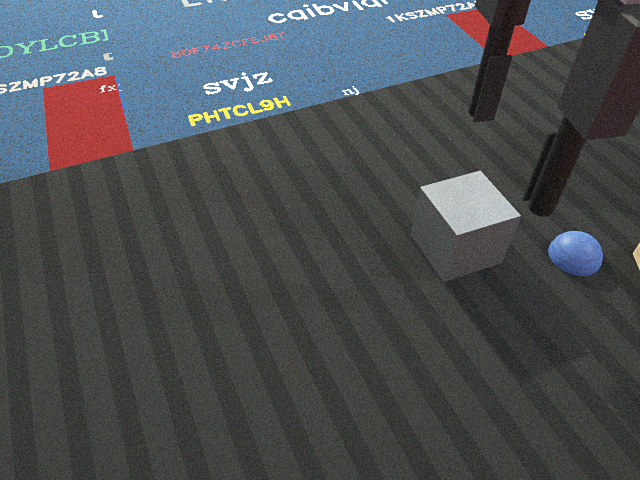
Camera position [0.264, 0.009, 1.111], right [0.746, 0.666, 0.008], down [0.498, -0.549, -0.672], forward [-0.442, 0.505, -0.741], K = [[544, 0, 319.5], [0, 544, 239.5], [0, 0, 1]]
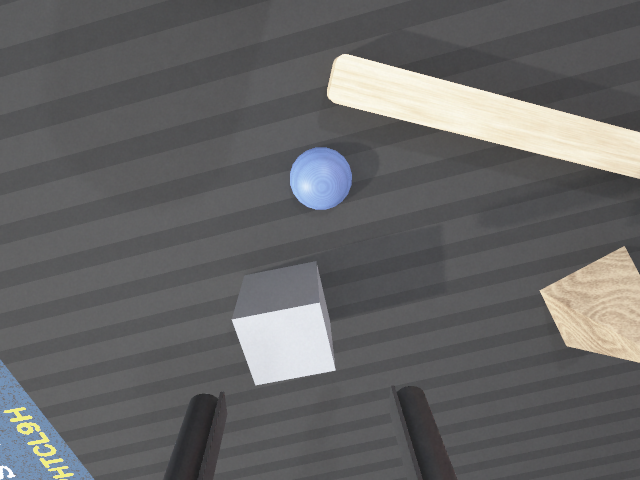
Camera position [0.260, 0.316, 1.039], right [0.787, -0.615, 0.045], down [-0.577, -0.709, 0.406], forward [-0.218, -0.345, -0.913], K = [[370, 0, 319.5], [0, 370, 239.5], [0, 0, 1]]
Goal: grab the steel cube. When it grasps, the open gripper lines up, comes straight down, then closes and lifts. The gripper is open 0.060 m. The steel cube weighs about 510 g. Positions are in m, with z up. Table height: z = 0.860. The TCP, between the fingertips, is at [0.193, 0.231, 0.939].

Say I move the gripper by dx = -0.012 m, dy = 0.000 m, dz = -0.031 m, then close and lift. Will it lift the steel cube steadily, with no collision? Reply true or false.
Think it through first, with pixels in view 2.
Open fingertips: [219, 358] and [353, 353]
Their height above the table: 0.047 m
Way in: clear.
Between the pads: nothing. They close 0.007 m short of it.
Answer: false
